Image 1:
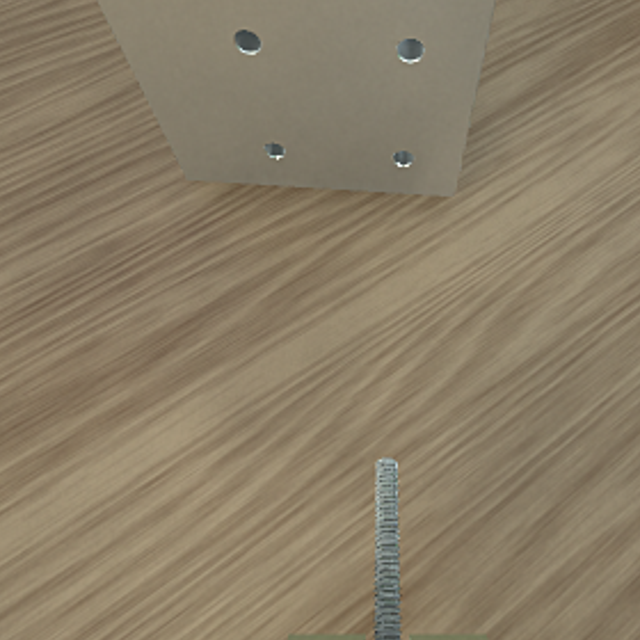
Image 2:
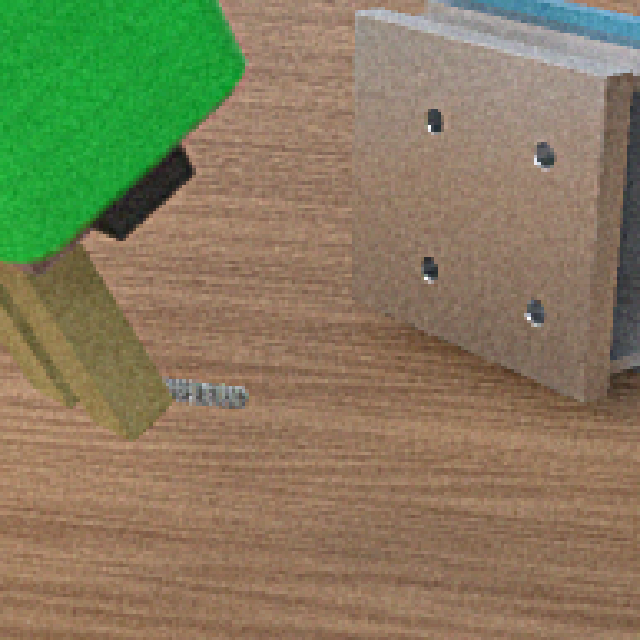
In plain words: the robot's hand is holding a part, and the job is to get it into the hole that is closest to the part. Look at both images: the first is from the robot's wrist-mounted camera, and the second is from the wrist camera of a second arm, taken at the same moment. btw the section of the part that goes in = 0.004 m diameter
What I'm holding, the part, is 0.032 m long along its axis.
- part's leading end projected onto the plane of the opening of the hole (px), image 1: (407, 157)
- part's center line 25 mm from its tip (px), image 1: (387, 629)
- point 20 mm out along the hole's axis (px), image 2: (456, 336)
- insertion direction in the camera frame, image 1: [0.08, -0.88, 0.47]
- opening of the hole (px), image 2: (535, 312)
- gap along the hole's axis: 69.0 mm
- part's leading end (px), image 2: (241, 398)
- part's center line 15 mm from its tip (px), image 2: (174, 390)
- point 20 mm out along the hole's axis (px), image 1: (398, 229)
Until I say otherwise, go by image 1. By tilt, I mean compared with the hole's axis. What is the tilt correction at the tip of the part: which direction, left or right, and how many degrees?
Right, 4°
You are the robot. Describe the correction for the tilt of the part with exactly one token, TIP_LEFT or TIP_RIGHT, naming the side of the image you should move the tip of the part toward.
TIP_RIGHT
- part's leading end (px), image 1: (386, 463)
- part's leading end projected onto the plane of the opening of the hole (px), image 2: (538, 310)
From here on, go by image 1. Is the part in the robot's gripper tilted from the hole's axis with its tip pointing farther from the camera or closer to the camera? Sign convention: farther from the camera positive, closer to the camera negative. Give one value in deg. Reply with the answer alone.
+21
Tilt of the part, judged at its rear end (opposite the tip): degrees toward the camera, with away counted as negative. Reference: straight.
21°
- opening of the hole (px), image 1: (403, 158)
